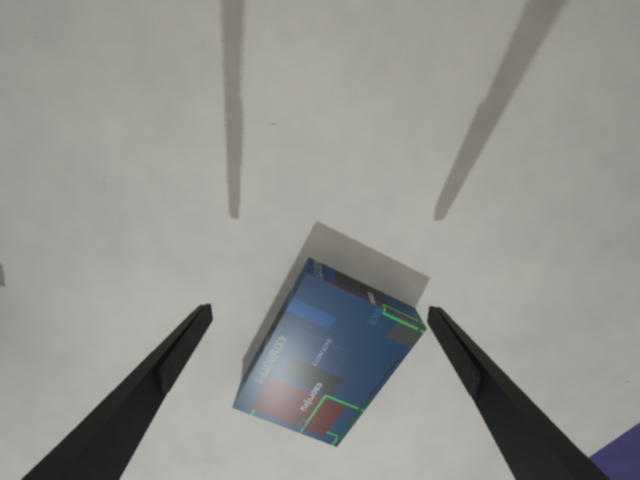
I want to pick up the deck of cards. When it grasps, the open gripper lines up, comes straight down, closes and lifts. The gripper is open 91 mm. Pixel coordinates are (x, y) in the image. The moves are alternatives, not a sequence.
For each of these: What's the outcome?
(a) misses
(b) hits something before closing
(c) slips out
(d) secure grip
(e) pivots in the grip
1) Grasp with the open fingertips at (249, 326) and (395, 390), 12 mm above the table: d
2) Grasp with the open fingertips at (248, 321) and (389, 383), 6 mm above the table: d
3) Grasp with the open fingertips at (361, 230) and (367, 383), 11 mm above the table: b
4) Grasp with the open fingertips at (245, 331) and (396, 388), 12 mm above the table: d
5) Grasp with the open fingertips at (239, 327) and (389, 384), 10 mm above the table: d
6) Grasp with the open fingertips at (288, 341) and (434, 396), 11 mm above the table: b
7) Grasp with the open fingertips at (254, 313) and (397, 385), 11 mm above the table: d
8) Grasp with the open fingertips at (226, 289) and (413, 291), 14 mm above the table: c
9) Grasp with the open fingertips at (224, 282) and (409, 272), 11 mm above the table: c
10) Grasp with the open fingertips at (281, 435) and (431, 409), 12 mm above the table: c
